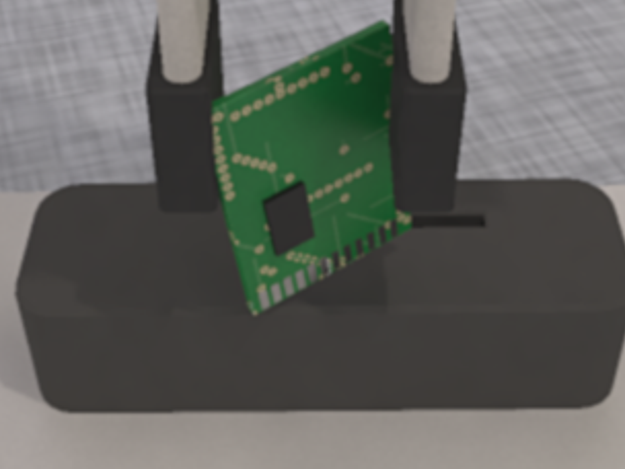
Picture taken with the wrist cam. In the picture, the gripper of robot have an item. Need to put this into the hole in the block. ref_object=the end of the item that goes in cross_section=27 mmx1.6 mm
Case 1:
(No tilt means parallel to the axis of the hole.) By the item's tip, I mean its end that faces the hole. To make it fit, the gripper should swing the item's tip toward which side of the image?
Left
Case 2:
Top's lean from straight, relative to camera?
5° toward the camera.
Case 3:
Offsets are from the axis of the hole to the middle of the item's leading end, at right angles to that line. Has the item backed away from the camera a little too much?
No
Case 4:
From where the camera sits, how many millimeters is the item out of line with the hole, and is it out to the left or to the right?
9.2 mm, to the left
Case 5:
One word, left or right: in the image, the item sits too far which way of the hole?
left
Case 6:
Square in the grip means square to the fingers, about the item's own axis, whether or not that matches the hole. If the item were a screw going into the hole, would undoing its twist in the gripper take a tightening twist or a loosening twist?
It would take a tightening twist of 31 degrees.
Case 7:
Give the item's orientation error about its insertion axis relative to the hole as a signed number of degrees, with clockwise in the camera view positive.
-31°
